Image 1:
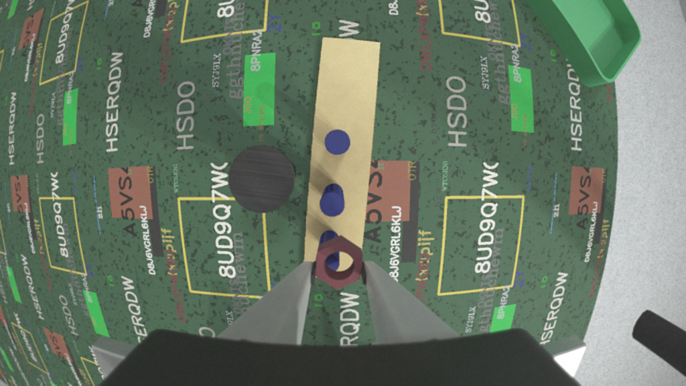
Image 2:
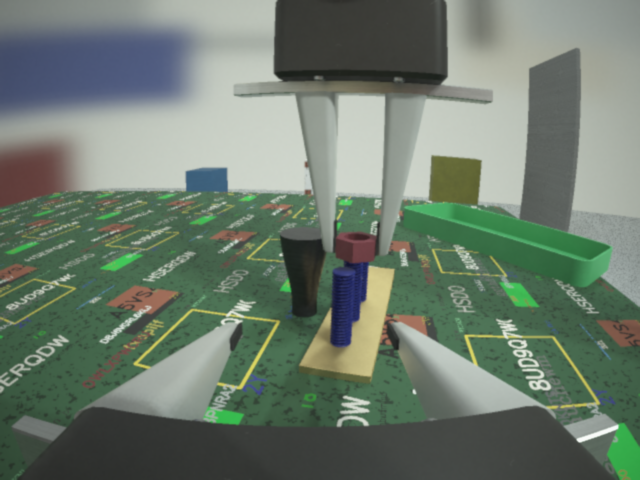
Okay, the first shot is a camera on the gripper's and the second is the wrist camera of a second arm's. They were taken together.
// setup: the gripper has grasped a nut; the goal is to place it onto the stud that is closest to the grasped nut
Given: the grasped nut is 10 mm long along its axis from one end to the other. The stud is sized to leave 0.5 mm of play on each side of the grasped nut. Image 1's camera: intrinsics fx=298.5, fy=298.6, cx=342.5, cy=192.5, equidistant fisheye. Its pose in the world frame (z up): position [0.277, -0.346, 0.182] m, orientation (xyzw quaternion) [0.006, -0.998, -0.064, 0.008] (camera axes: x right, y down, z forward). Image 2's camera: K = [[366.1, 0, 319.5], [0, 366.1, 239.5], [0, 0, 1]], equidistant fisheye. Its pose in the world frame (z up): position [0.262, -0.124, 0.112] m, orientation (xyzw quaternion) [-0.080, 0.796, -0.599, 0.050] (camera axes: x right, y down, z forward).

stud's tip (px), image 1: (327, 263)
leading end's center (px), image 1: (338, 258)
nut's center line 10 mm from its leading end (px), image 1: (338, 266)
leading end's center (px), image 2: (356, 256)
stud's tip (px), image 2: (343, 270)
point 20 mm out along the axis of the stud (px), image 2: (345, 231)
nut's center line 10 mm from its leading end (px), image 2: (357, 237)
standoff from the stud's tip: 6.3 mm
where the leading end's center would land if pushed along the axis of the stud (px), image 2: (355, 268)
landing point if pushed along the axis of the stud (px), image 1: (338, 253)
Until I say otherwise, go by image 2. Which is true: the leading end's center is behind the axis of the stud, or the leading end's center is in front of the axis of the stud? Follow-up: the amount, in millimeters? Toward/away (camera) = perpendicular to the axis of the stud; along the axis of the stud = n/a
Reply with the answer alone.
4.5 mm behind
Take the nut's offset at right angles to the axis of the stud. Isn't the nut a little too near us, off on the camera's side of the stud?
No
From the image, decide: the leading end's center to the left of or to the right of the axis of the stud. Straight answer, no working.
right
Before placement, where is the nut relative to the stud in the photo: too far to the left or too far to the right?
It's too far to the right.
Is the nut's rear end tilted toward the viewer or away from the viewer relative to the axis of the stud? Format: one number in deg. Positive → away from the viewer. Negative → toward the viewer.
0.0
